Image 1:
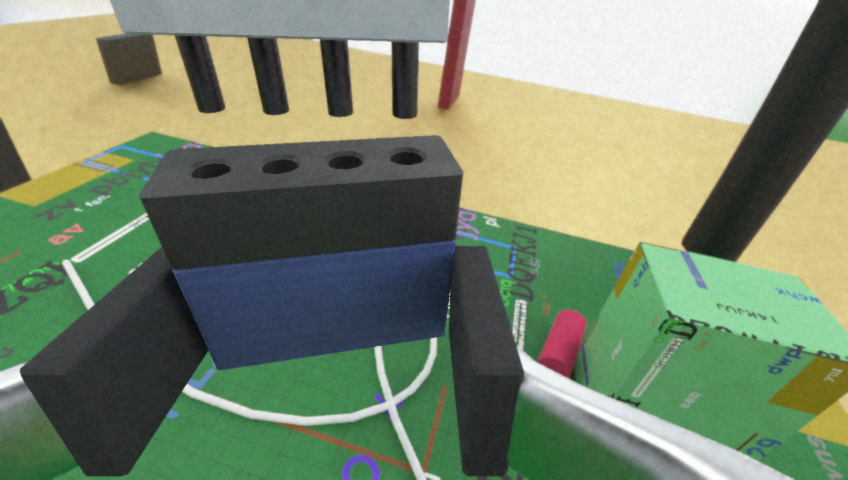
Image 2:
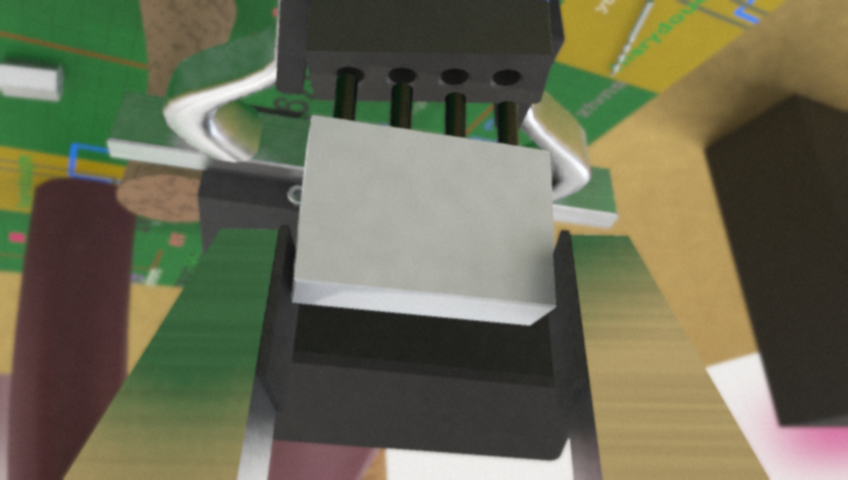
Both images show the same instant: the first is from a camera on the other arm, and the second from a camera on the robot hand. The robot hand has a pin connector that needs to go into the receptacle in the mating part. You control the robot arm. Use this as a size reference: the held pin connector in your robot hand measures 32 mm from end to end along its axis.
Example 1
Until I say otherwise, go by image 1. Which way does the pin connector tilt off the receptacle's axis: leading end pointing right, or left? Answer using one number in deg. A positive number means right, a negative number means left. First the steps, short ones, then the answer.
Leading end at (308, 111)
10 mm back along its center line: (295, 21)
If it were straight, that would be at (296, 21)
The difference has a component of 1.3 px left
At about 9.46 px/mm, that's 1.3 / 9.46 = 0.1 mm
Its rear end leans asin(0.1 / 10) = 1° that way, so its leading end points right
=> 1

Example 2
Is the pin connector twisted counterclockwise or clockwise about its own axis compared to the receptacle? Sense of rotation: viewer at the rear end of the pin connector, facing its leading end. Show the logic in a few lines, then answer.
Across its leading end, its midline runs from (201, 108) to (416, 114)
Matched to the receptacle, that would run from (192, 117) to (413, 106)
So it's rolled about 13° clockwise
=> Clockwise

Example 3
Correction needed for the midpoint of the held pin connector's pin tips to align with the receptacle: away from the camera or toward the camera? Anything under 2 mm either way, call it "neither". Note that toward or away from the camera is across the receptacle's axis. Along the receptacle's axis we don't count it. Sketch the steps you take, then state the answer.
Image 1: leading end at (308, 111), receptacle at (312, 161)
Image 2: leading end at (429, 94), receptacle at (428, 78)
Let g be the gap along the axis, d the offset away from image 1's camera, and s the offset to the right in image 1
s ≈ 0.3 mm
In image 1 it looks 6.1 mm out along the axis: 0.9 g + 0.44 d = 6.1
In image 2 it looks 2.2 mm out along the axis: 0.8 g - 0.59 d - 0.03 s = 2.2
Solving: g = 5.2 mm, d = 3.3 mm
=> Toward

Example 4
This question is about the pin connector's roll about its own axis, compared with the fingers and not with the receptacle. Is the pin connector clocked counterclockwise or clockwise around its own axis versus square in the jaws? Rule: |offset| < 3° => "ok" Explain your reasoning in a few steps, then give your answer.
Across its leading end, its midline runs from (201, 108) to (416, 114)
Square in the fingers, that would run from (192, 117) to (413, 106)
So it's rolled about 13° clockwise
=> Clockwise

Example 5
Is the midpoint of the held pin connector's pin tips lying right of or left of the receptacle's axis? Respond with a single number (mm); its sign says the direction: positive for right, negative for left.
0.3

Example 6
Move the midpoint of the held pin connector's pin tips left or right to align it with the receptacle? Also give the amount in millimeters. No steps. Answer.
0.3 mm left
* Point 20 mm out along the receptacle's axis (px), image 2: (426, 195)
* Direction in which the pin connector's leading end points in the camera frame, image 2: [0.03, -0.92, 0.38]
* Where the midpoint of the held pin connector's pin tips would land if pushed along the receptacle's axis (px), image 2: (429, 64)
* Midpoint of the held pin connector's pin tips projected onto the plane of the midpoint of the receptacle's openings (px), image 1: (313, 150)

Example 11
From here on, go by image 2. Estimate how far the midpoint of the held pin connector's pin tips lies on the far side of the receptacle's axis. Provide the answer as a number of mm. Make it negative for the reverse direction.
-3.4

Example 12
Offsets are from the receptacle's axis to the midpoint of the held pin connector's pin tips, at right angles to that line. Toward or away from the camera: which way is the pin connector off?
Toward the camera

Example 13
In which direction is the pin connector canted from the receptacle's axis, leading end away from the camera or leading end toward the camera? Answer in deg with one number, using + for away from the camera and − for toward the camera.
-1
